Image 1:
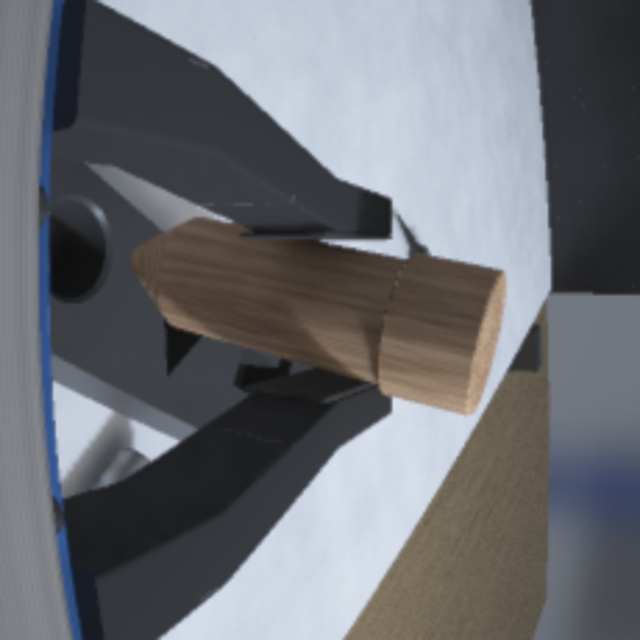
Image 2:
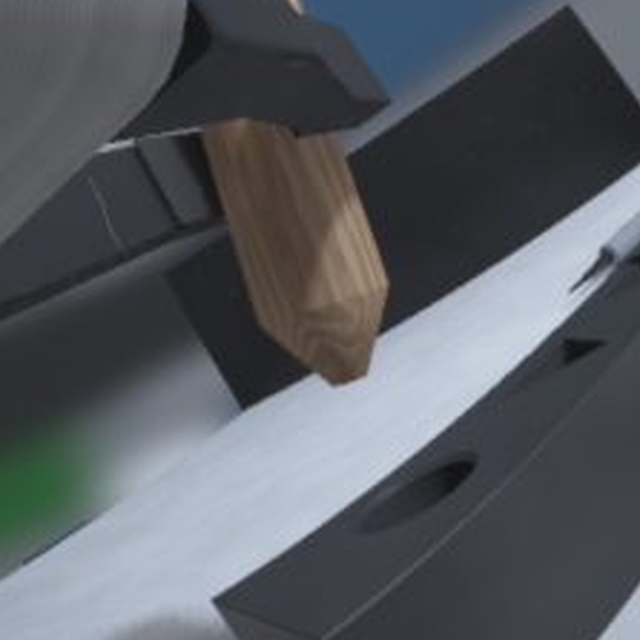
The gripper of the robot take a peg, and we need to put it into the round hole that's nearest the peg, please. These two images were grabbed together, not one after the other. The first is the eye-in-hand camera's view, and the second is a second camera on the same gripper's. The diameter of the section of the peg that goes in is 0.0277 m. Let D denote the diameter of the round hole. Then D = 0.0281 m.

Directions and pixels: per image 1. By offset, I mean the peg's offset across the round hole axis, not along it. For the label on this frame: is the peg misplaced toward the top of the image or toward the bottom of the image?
Bottom
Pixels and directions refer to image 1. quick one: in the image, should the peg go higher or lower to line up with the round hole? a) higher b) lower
a
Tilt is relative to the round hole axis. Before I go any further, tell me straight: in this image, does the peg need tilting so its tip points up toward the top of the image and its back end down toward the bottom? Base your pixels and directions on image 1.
No
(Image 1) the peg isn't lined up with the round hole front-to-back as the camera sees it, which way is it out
forward, toward the camera
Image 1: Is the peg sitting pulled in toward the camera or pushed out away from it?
Pulled in toward the camera, 1.7 mm.
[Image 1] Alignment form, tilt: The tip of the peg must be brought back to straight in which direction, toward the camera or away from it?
The tip must be brought back 6° away from the camera.
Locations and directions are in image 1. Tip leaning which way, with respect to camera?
Toward the camera.
